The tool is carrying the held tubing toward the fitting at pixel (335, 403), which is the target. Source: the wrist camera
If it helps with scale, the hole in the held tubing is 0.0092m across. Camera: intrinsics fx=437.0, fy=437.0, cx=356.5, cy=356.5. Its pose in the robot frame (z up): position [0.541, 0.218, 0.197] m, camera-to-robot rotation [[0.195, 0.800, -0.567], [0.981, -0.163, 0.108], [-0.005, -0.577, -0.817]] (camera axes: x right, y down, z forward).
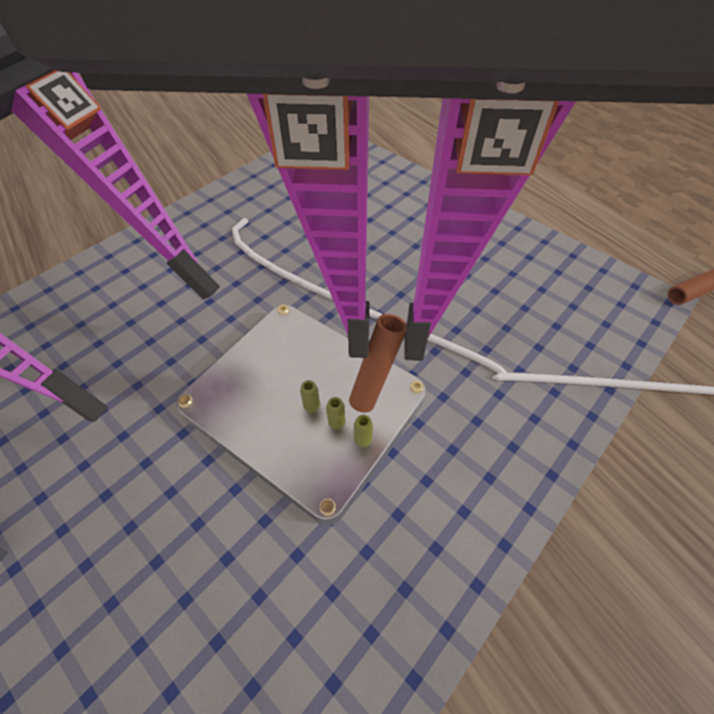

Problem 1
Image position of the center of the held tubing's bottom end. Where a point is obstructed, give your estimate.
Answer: (361, 402)

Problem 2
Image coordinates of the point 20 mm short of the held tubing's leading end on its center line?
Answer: (374, 371)

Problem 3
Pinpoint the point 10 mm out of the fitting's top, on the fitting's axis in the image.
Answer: (334, 391)

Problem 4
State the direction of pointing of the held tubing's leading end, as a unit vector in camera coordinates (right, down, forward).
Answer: [-0.24, 0.71, 0.66]

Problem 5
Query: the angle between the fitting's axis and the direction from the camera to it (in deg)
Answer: 29

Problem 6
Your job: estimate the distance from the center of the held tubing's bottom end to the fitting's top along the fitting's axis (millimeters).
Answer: 2.2

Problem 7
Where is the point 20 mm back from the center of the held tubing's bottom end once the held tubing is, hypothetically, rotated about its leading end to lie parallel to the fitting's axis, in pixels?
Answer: (361, 378)

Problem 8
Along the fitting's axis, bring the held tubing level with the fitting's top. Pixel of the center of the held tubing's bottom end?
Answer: (361, 405)

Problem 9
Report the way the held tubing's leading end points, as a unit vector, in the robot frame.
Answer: [0.14, -0.28, -0.95]

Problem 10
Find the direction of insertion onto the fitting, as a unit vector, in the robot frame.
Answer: [0.00, 0.00, -1.00]

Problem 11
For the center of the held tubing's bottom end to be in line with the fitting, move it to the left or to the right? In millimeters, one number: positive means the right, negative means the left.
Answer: -11.7

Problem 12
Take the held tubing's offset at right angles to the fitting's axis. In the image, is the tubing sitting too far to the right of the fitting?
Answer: Yes

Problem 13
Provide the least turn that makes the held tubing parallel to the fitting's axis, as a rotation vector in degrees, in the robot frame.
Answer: [16, 8, 0]

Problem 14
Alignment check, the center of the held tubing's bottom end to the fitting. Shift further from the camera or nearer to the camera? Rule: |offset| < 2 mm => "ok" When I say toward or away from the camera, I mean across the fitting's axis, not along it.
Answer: ok

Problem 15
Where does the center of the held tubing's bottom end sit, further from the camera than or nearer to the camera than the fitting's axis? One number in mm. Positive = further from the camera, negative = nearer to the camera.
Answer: -1.5

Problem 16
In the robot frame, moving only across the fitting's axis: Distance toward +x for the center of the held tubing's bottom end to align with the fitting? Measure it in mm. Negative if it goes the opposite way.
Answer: -3.2

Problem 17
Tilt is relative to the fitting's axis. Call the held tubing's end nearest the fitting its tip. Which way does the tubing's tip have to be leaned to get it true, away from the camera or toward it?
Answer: Away

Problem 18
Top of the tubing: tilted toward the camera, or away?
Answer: Away

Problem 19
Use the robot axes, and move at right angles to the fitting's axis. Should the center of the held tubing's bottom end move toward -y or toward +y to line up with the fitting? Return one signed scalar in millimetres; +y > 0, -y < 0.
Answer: -11.3
